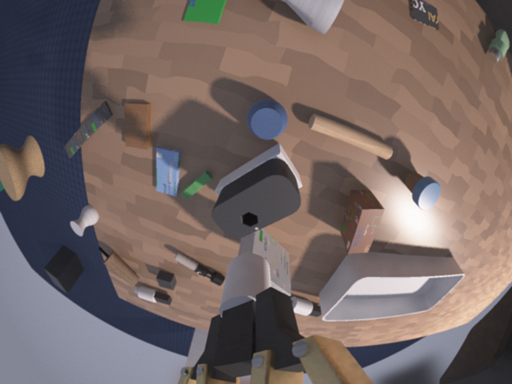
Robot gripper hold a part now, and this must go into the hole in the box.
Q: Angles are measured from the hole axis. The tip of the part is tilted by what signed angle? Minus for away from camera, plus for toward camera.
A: -13°

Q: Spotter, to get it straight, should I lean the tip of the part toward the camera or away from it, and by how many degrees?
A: Toward the camera, 13°

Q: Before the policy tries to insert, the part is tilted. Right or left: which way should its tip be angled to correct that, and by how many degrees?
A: Right, 2 degrees

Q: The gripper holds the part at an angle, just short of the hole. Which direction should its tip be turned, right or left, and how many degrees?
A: Right, 2 degrees

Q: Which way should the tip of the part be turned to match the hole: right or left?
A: Right

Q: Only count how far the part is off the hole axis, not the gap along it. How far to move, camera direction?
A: 10.6 mm toward the camera.

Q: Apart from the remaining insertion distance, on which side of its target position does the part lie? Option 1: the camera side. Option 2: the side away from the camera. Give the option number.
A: 2

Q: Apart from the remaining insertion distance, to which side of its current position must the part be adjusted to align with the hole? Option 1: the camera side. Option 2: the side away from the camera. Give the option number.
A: 1

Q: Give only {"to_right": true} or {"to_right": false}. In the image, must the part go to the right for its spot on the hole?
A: {"to_right": false}

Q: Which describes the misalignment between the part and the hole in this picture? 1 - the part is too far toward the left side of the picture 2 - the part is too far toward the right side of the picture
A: 2
